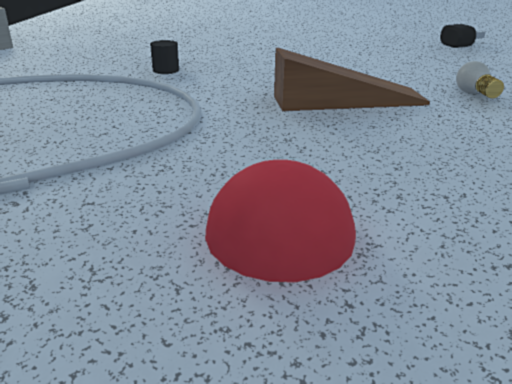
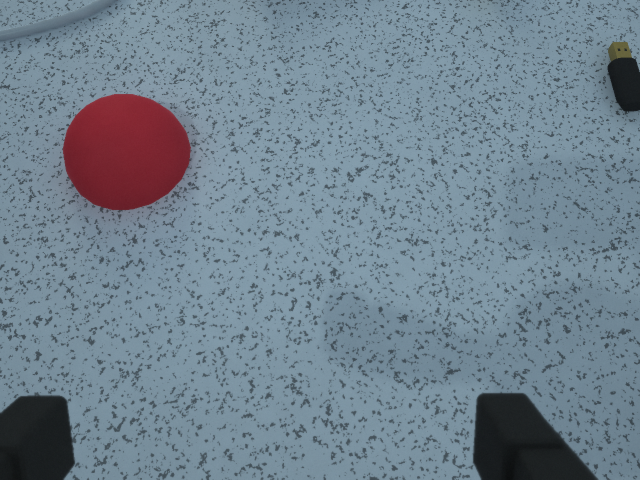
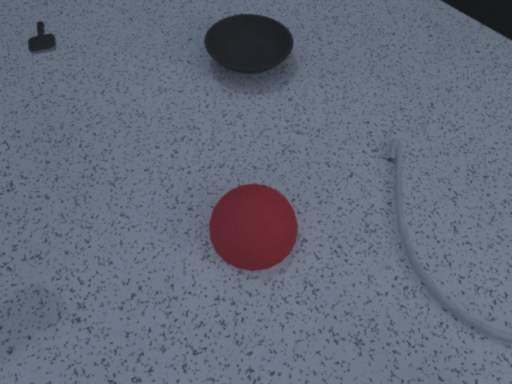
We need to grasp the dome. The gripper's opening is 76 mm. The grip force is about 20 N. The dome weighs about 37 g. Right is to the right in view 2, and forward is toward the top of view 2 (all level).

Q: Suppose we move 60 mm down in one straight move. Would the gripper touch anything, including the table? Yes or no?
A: No
